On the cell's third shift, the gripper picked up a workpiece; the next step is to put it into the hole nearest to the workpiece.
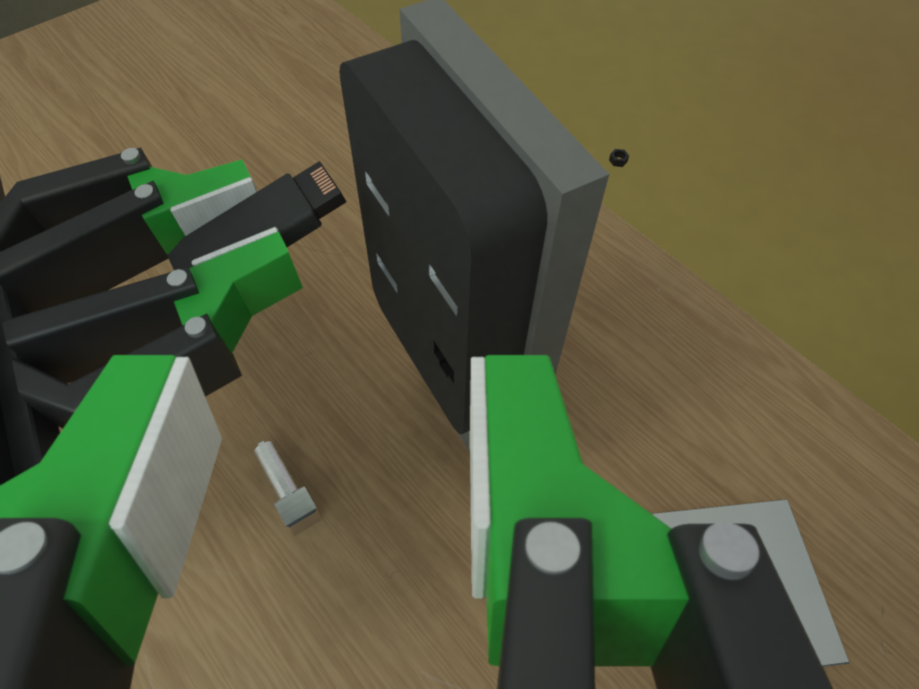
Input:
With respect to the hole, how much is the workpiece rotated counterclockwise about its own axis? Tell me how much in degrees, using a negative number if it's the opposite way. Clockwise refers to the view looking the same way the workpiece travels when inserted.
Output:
0
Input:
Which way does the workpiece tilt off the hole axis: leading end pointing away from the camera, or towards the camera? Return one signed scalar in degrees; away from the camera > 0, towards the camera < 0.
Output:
-10
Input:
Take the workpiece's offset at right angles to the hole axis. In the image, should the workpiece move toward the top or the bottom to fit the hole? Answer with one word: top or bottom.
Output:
bottom
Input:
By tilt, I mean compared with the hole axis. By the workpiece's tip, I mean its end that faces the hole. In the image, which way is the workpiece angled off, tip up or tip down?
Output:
Tip up
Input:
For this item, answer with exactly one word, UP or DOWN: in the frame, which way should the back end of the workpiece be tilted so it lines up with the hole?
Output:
UP
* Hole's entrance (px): (377, 193)
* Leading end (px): (333, 181)
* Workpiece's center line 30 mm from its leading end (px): (236, 241)
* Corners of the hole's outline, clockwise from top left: (364, 170), (387, 203), (389, 217), (366, 184)
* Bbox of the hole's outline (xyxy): [364, 170, 389, 217]
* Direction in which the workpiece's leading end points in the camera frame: [0.84, -0.54, 0.06]
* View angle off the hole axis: 75 degrees
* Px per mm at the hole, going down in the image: 3.8
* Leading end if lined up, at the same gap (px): (343, 206)
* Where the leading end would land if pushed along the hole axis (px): (366, 168)
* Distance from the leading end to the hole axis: 7.0 mm
